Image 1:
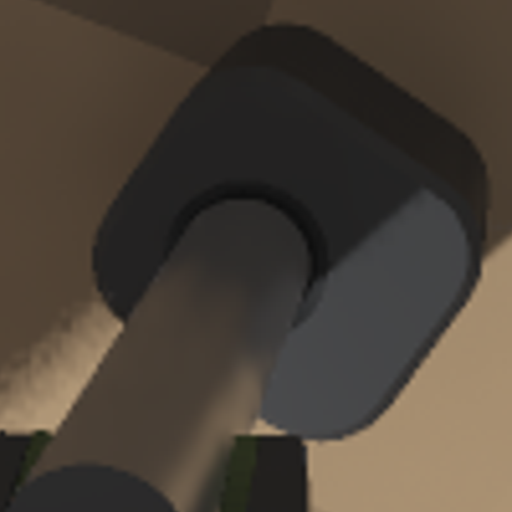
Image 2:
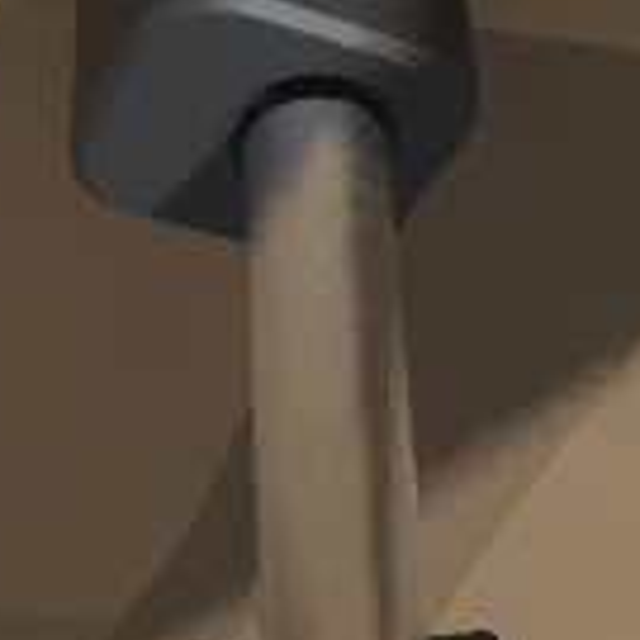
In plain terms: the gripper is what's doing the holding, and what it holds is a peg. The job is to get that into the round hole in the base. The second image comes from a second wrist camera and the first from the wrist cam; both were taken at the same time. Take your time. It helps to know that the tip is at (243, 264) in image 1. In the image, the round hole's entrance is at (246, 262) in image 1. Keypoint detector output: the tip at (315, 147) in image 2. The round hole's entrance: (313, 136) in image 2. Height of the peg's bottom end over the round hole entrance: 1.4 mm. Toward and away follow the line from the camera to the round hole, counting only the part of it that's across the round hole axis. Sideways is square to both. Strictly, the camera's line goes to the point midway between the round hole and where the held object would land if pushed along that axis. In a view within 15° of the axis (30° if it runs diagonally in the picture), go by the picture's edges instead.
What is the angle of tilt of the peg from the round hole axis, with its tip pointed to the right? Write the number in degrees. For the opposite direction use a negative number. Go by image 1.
0
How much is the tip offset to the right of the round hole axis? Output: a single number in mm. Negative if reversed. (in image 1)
0
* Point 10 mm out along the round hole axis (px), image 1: (233, 287)
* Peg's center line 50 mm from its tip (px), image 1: (165, 417)
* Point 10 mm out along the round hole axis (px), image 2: (317, 211)
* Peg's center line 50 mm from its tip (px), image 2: (340, 577)
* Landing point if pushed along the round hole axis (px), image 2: (314, 137)
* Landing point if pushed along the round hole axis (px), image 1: (245, 260)
